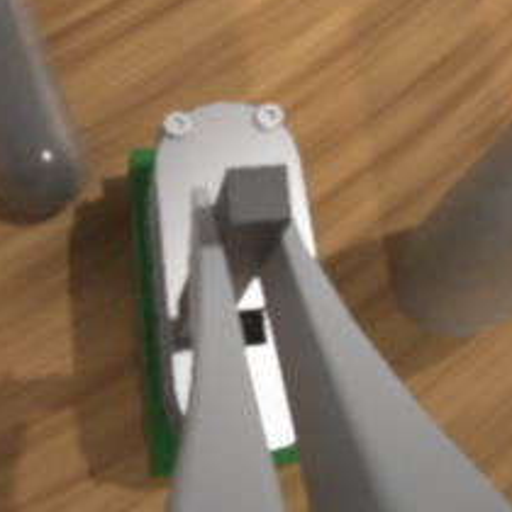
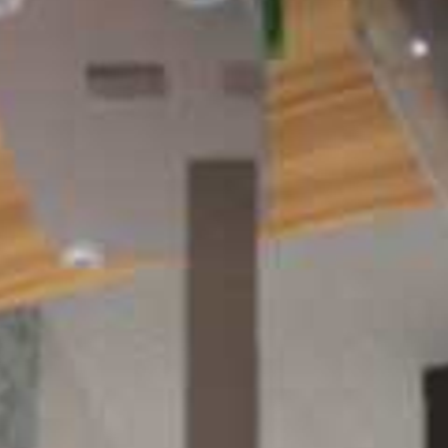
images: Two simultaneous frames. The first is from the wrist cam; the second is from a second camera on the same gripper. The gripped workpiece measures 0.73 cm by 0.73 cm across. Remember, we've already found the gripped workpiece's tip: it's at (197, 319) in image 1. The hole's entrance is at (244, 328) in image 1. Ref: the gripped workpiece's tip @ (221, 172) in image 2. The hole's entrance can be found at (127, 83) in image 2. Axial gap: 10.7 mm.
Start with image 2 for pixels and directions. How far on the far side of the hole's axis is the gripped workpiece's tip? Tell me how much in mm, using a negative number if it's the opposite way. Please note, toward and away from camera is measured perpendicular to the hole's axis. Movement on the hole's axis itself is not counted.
0.3
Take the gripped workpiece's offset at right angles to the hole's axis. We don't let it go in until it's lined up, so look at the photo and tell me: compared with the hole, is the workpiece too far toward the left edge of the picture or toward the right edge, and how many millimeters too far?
Toward the right edge, 10.2 mm
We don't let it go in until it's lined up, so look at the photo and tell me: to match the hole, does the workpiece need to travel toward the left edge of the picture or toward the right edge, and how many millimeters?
Toward the left edge, 10.2 mm
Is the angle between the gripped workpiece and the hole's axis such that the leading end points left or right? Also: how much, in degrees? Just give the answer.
0°
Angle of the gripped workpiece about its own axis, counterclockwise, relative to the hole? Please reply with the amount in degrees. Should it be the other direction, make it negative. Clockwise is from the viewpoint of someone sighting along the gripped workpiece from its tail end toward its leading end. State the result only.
-3
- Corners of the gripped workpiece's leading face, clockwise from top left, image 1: (176, 302), (215, 300), (218, 336), (178, 338)
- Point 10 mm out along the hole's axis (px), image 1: (251, 319)
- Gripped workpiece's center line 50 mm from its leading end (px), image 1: (230, 252)
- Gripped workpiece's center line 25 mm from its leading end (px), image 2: (221, 395)
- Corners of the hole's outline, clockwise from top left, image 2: (84, 66), (162, 63), (168, 100), (94, 102)
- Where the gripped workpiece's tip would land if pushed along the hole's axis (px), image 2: (221, 86)
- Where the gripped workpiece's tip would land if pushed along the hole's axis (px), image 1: (191, 328)
